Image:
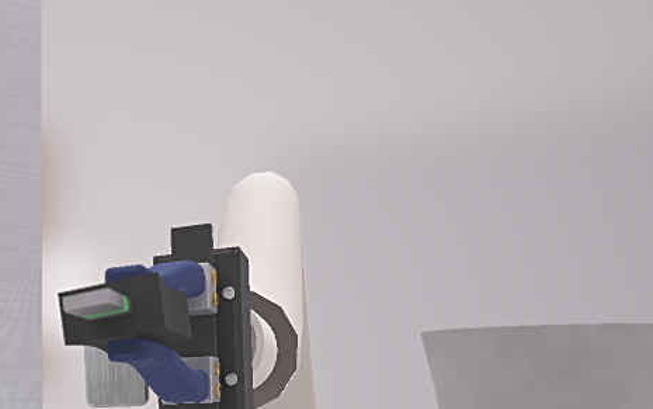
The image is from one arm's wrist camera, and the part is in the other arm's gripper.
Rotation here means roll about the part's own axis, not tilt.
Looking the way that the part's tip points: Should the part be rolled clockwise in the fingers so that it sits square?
no
